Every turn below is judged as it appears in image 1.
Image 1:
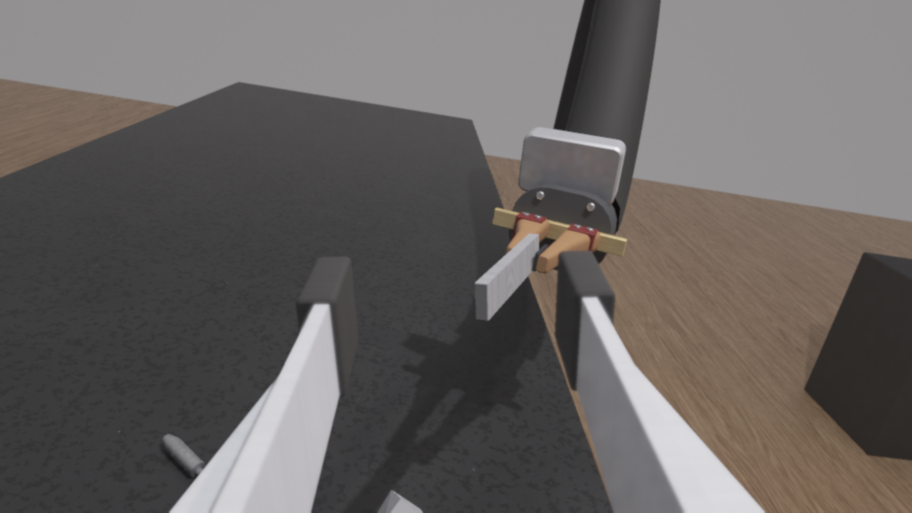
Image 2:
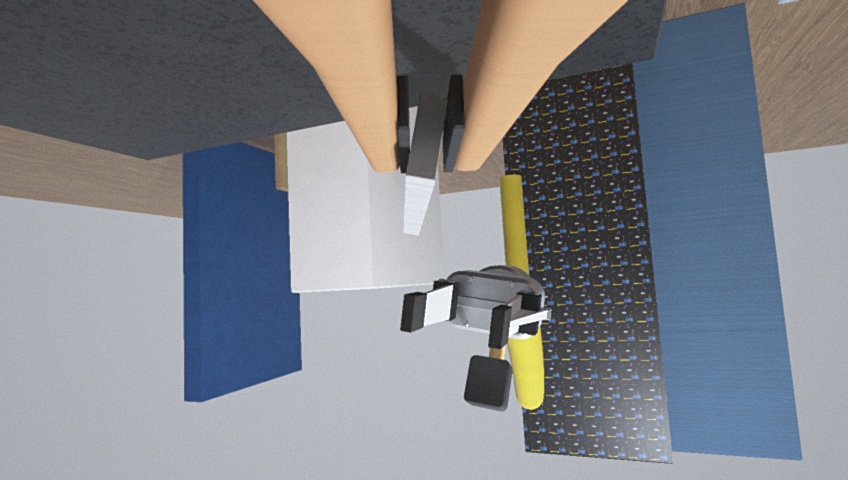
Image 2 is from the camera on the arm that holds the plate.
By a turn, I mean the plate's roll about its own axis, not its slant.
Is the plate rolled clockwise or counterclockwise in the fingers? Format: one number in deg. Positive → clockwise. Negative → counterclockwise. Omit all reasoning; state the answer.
-11
